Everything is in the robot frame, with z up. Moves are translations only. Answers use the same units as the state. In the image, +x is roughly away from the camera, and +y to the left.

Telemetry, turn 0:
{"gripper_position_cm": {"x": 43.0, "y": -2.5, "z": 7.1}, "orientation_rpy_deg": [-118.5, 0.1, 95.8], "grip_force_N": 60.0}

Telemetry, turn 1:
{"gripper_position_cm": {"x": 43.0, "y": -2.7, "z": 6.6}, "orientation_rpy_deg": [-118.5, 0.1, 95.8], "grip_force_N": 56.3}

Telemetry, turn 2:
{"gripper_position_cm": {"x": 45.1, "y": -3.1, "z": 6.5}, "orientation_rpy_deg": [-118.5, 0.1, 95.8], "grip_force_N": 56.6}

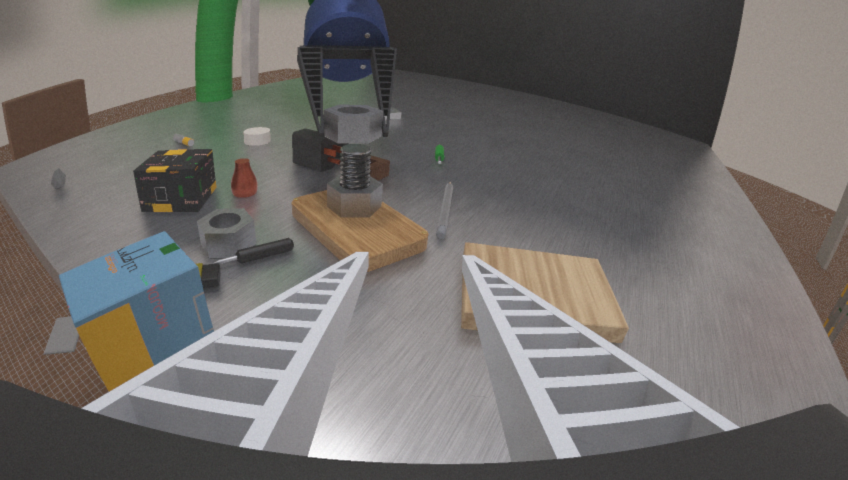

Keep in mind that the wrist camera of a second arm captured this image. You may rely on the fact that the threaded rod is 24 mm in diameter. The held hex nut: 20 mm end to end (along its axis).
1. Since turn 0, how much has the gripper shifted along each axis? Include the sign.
{"x": 2.1, "y": -0.6, "z": -0.6}
